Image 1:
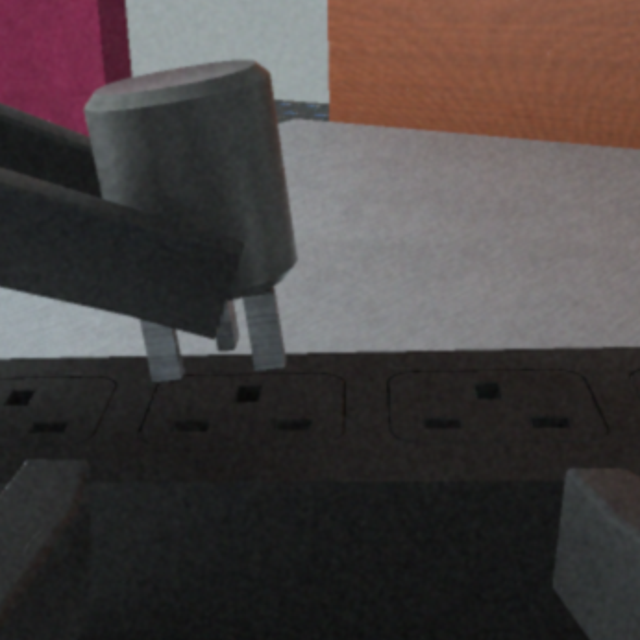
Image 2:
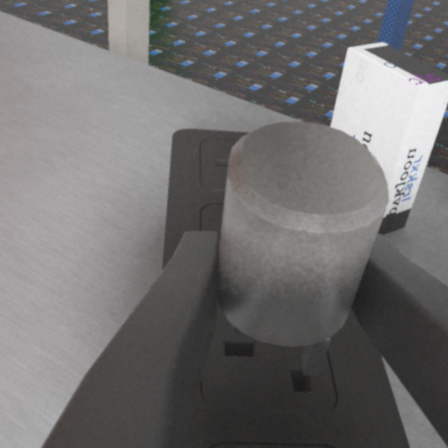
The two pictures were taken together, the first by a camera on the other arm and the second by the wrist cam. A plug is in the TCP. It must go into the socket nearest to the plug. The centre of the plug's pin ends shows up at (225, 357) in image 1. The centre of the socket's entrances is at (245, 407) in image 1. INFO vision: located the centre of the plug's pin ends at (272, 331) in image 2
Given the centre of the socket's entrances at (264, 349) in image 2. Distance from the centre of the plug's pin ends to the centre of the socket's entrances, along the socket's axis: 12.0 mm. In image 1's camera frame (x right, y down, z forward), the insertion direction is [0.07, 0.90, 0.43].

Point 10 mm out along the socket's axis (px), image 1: (242, 365)
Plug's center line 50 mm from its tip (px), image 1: (183, 126)
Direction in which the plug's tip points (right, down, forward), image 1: [0.17, 0.90, 0.40]
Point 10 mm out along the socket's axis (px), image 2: (269, 326)
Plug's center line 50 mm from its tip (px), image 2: (302, 198)
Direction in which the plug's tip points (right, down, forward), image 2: [-0.08, 0.73, 0.68]
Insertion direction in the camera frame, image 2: [-0.09, 0.80, 0.59]
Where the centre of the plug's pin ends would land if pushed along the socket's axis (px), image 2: (266, 359)
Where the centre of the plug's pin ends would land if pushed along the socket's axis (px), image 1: (228, 407)

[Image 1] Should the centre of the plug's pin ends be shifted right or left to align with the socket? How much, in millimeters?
Right, 3.8 mm

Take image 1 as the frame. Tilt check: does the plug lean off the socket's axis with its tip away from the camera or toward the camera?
Toward

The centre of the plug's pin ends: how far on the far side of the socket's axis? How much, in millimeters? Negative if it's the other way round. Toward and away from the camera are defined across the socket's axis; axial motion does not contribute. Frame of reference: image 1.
0.2

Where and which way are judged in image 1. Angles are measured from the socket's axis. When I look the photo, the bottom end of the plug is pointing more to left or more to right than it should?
right

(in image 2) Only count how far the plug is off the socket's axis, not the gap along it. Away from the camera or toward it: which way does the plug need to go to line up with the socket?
away
